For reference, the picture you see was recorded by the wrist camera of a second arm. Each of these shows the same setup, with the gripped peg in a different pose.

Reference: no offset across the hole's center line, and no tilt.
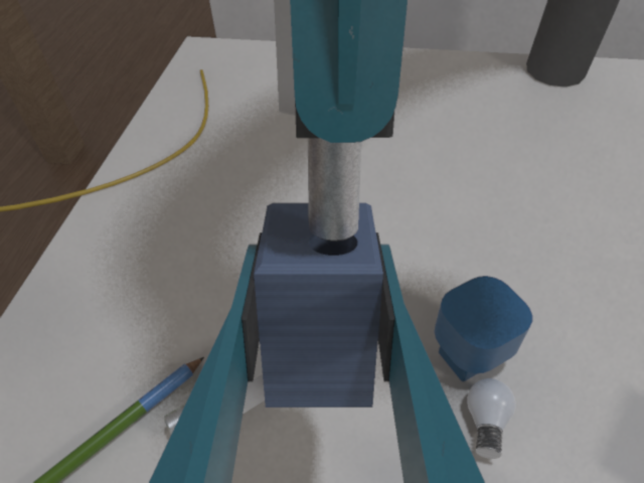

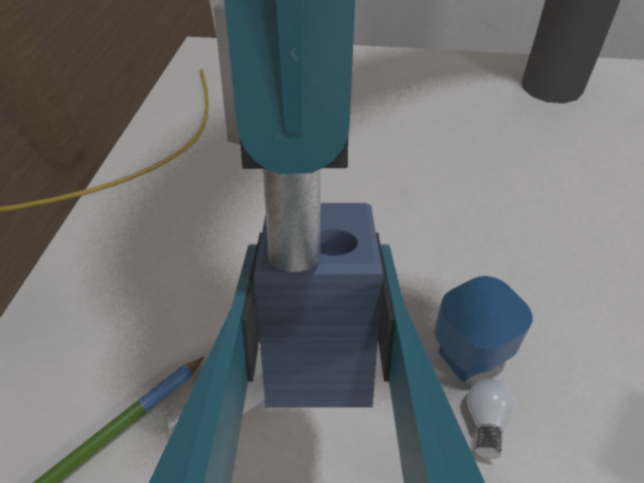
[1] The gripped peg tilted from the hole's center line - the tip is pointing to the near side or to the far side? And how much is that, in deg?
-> 1° to the far side
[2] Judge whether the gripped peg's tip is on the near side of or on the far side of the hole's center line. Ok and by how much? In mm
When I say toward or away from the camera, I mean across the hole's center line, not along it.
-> 9.2 mm to the near side
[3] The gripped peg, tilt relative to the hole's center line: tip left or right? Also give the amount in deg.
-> 0°
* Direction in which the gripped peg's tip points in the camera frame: [0.00, 0.84, 0.55]

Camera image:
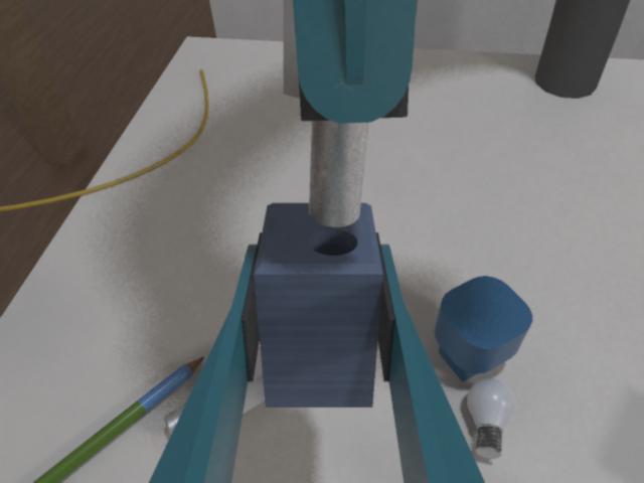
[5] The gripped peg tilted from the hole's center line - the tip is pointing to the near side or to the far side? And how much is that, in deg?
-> 5° to the far side
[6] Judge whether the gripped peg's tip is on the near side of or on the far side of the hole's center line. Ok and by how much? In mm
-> 1.6 mm to the near side
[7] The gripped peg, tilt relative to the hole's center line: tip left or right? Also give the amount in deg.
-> 3° left
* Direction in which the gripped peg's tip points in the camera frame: [-0.04, 0.80, 0.60]

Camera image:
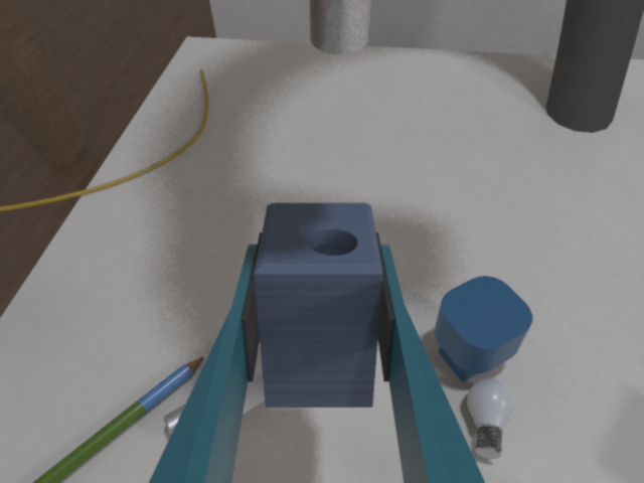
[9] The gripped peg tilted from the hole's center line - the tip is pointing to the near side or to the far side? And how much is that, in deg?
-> 20° to the far side
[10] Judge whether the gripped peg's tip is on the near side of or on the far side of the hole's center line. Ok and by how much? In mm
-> 5.2 mm to the far side
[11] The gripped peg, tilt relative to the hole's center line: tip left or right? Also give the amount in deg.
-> 1° left
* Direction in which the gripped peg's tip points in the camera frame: [0.00, 0.61, 0.79]

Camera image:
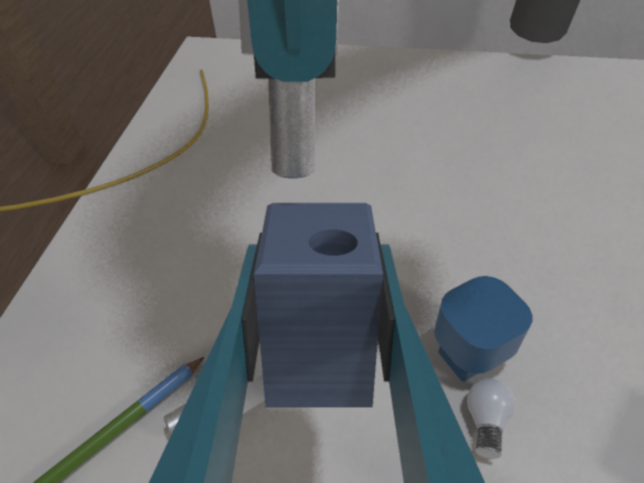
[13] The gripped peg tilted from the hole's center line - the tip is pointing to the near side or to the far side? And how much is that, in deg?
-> 6° to the near side
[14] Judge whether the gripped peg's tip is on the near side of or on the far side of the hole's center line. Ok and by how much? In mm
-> 24.1 mm to the far side
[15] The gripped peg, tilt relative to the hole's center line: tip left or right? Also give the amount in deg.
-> 1° left
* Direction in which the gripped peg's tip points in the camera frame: [-0.01, 0.90, 0.43]

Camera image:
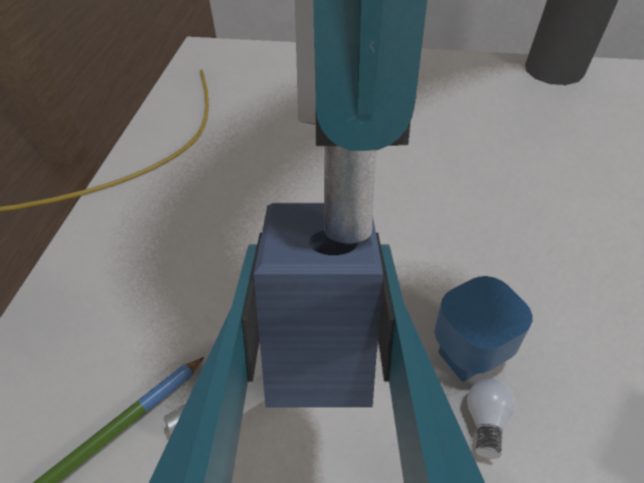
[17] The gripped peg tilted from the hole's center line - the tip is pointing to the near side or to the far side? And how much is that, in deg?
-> 0°
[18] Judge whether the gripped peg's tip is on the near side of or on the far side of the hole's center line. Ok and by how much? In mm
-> 3.7 mm to the far side
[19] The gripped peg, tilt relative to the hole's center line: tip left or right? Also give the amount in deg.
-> 0°
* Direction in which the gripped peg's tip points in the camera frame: [0.00, 0.85, 0.53]

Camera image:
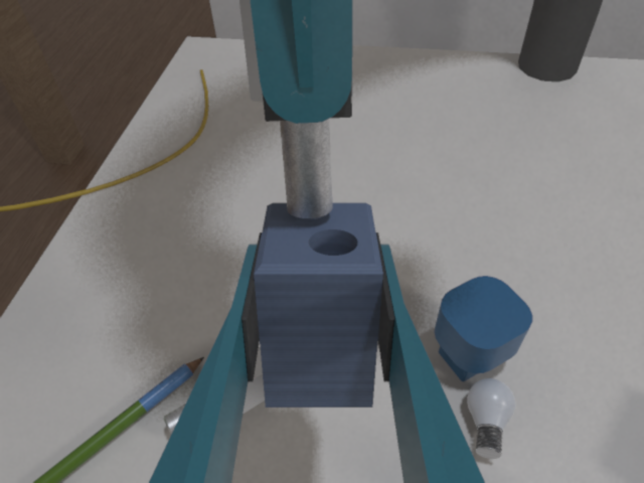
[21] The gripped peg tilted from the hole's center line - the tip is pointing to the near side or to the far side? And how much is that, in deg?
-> 2° to the near side
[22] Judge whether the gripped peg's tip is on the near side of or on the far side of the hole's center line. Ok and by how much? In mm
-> 12.7 mm to the far side
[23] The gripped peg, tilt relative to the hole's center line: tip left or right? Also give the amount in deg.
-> 3° right
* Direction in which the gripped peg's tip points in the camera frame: [0.04, 0.86, 0.50]

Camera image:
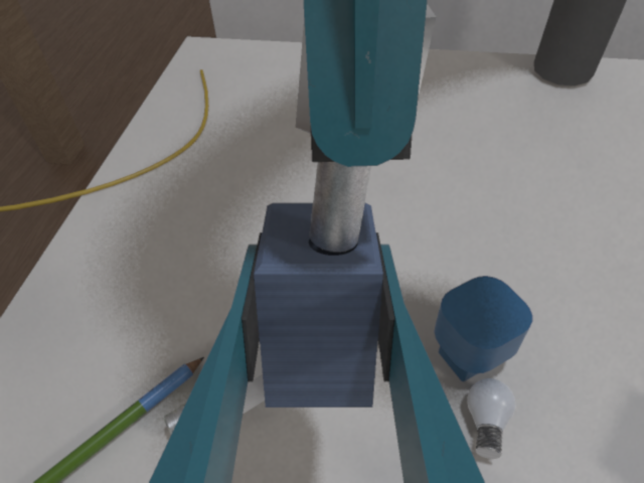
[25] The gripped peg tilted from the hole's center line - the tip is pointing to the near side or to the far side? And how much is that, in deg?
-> 5° to the far side
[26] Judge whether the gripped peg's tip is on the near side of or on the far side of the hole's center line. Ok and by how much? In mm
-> 0.0 mm
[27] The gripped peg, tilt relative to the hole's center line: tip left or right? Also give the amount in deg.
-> 6° left
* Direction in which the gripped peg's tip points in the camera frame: [-0.11, 0.79, 0.60]
